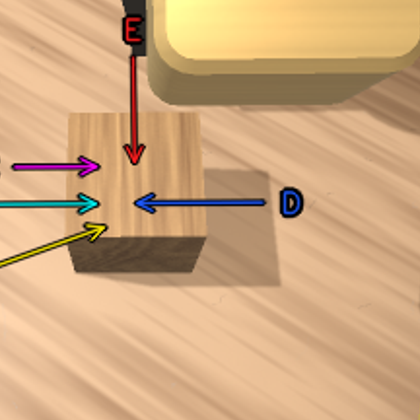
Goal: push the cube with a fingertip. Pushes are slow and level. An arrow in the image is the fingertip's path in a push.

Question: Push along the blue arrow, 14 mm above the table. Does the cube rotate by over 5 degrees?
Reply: No
